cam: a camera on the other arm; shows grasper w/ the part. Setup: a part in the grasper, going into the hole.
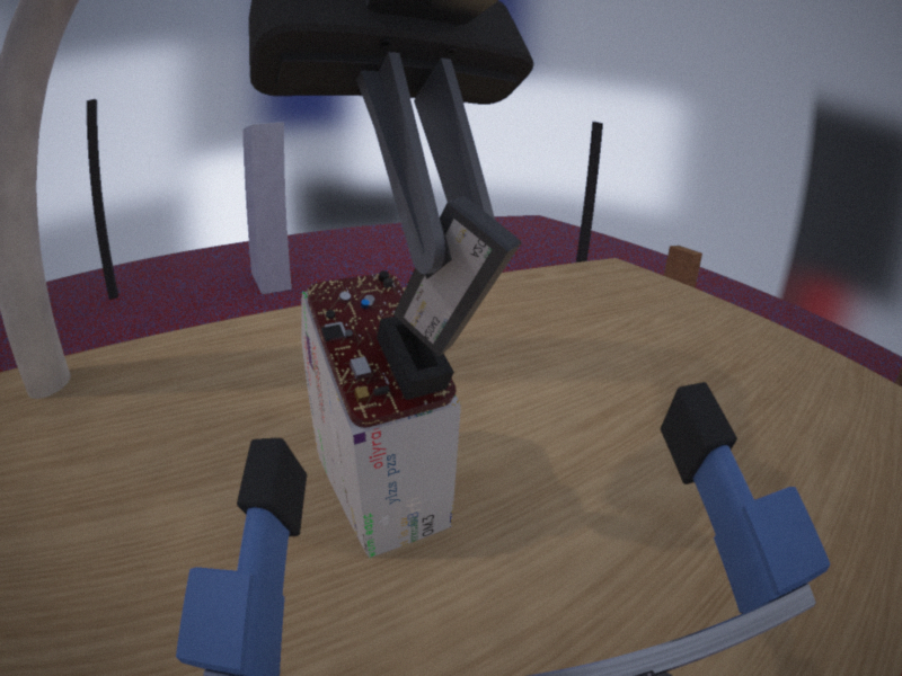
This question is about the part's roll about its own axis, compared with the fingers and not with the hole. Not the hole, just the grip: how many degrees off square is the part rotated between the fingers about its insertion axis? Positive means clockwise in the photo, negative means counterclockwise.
-26.4°
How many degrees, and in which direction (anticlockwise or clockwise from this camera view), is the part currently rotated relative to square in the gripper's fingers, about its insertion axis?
26.4°, anticlockwise
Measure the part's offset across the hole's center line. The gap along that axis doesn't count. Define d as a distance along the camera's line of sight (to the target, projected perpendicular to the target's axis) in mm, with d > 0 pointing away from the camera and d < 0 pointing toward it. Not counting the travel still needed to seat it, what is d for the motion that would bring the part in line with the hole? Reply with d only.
7
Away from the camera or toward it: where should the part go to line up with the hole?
Away from it
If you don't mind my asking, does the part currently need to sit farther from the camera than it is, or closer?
farther
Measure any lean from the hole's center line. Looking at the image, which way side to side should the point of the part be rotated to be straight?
Right
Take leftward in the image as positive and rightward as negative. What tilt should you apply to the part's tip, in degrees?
-7.8°
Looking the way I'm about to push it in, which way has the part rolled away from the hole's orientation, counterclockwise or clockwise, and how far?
Counterclockwise, 26.6°.
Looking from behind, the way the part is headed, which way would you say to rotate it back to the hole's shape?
Clockwise.
